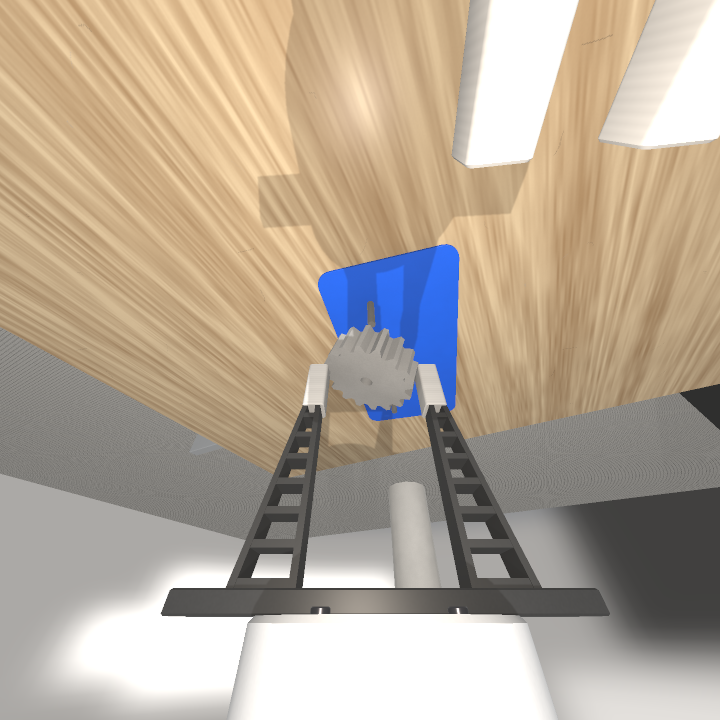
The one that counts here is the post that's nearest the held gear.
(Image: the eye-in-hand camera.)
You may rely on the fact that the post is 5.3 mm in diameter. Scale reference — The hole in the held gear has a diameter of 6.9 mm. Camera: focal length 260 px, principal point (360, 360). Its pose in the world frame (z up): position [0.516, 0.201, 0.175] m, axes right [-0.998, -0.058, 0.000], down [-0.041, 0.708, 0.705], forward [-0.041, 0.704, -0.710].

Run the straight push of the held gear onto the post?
Not yet. Swing the held gear's tail end 18° to the right, pivoting on its leading end. Move the held gear 1.0 mm to the left. Then slide it straight on.

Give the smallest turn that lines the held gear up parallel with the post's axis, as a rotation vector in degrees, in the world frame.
[2, -18, 0]

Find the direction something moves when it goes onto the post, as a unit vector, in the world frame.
[0.00, 0.00, -1.00]

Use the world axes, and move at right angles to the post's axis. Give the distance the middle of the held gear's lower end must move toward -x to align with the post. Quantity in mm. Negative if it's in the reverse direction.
-1.0

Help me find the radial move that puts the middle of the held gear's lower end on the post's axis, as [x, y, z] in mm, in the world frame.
[1.0, -0.2, 0.0]

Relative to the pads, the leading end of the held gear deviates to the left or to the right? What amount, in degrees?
right, 18°
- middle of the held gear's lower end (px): (375, 360)
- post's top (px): (371, 324)
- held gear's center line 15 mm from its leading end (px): (367, 378)
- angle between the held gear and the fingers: 18°
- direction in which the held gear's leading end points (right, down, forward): [0.31, -0.68, 0.67]
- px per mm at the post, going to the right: 1.4
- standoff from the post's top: 35.0 mm
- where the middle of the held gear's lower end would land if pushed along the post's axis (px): (373, 325)
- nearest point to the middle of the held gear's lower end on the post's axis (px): (373, 359)
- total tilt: 18°
